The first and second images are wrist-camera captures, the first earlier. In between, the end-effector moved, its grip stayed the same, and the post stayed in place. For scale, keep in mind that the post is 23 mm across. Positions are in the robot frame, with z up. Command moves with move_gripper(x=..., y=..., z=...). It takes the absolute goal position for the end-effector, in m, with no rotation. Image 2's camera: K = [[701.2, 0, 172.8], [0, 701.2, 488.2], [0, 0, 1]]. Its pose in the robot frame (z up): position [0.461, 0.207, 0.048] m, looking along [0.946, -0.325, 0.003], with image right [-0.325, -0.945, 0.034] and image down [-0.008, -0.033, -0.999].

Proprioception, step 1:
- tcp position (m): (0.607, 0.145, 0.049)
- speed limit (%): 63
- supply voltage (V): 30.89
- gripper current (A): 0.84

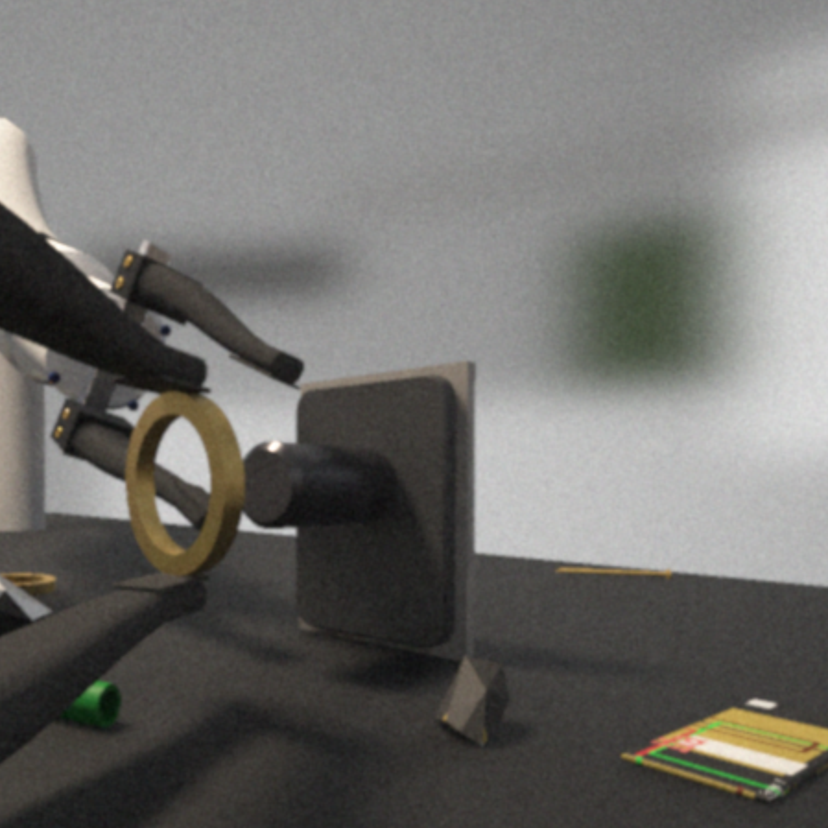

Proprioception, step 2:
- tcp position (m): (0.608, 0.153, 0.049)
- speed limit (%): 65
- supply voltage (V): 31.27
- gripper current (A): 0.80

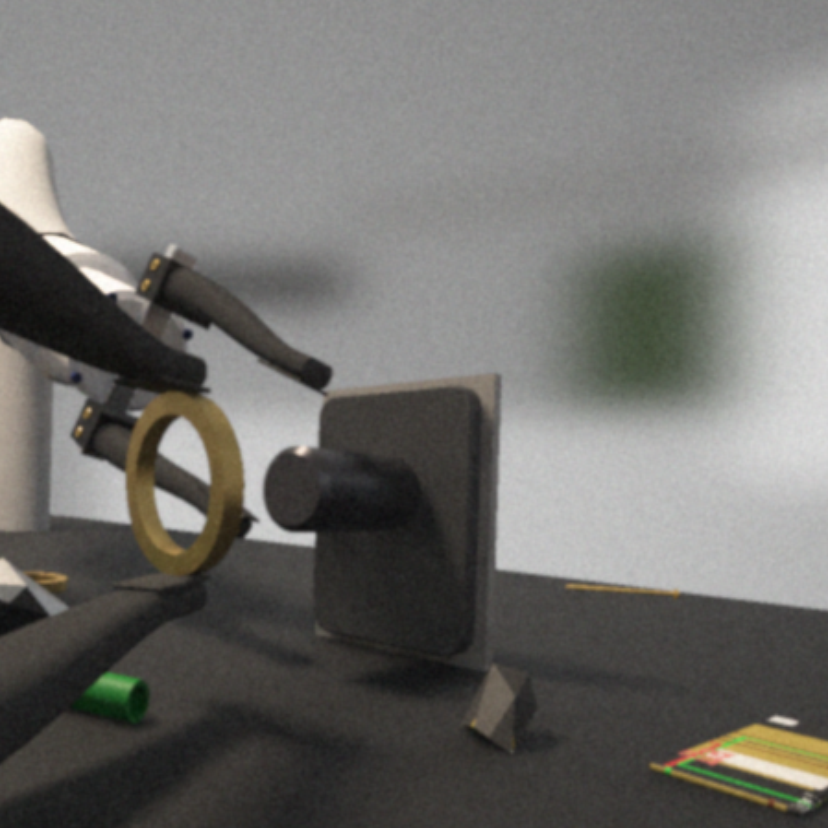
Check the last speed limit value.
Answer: 65%

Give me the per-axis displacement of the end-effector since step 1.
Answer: (0.001, 0.008, 0.000)

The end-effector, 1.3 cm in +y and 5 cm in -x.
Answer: move_gripper(x=0.558, y=0.166, z=0.049)
